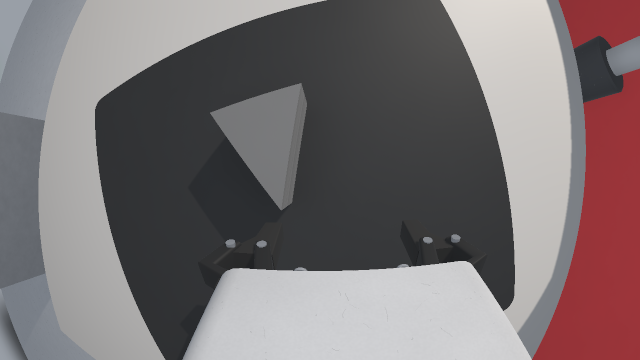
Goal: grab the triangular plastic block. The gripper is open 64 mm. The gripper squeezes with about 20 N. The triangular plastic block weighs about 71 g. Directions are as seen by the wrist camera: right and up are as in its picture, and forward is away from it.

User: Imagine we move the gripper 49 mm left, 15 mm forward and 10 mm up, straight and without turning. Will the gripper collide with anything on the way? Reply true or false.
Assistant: false

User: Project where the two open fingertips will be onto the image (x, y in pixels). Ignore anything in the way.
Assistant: [211, 207] and [312, 207]
